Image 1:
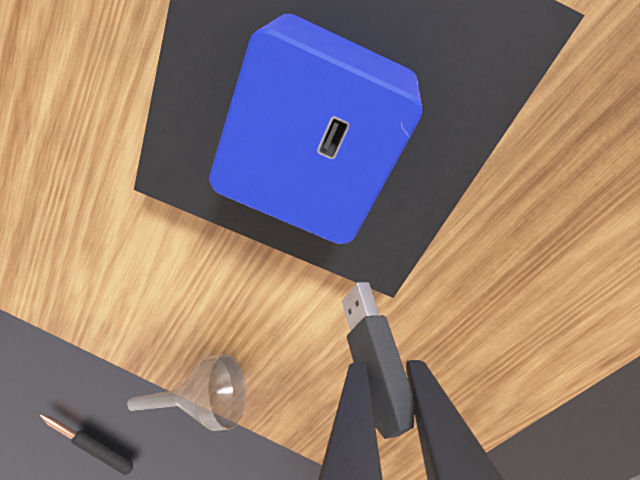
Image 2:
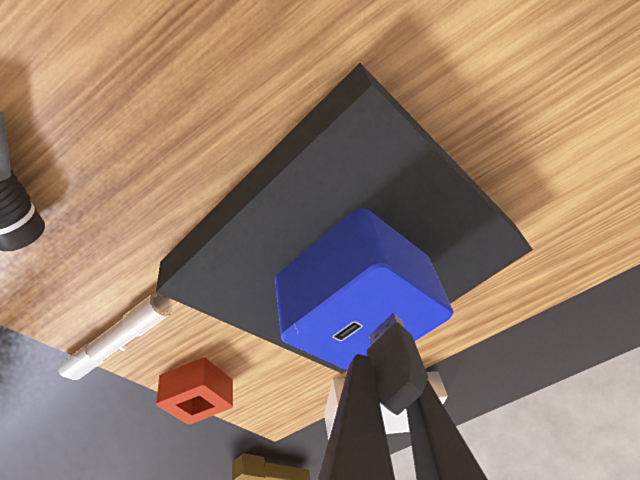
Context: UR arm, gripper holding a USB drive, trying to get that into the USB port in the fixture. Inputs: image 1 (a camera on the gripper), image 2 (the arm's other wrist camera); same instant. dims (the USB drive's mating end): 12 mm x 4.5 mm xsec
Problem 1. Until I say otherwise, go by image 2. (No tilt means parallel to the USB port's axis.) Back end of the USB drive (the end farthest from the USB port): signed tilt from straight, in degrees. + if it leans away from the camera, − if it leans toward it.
-32°

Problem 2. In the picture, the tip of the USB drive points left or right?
right

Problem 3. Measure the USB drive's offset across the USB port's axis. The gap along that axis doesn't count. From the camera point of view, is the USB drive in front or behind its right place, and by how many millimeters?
In front, 38.7 mm

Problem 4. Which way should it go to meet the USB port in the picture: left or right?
Left

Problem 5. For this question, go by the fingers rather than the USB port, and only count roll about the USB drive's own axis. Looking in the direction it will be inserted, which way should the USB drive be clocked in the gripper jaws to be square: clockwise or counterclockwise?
Counterclockwise

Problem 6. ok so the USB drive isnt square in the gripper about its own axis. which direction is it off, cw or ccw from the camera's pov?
cw
